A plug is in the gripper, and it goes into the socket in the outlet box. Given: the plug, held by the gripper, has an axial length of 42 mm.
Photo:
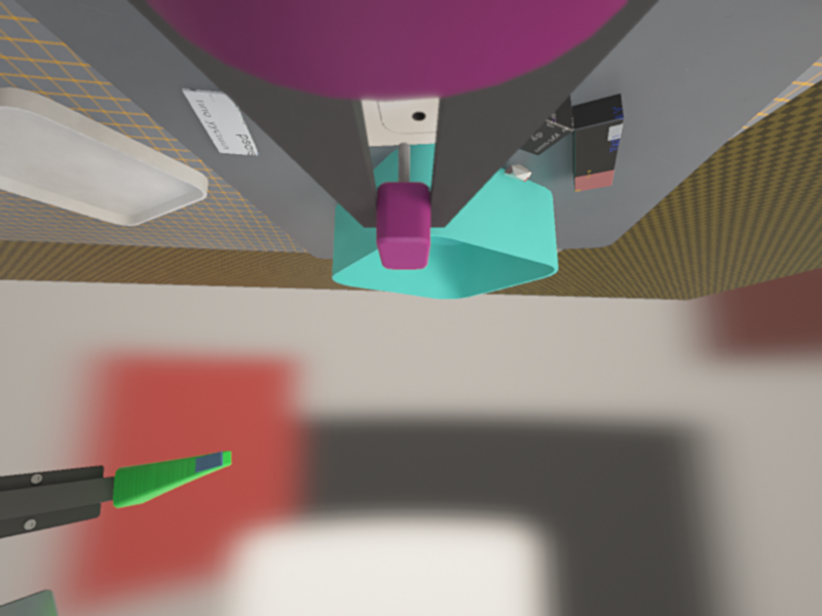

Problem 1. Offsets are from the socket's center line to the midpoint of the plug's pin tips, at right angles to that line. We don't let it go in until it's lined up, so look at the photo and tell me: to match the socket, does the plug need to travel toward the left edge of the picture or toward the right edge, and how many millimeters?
Toward the right edge, 5.4 mm
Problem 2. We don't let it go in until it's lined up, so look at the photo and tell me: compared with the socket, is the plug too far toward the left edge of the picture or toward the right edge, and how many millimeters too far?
Toward the left edge, 5.4 mm
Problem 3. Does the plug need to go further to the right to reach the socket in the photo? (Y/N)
Y
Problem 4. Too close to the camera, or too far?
Too far.
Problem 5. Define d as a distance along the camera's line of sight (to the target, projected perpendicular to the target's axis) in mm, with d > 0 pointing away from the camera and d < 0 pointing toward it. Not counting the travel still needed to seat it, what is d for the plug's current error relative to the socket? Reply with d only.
3.4
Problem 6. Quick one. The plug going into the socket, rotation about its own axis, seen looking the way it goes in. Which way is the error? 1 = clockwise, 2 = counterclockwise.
1
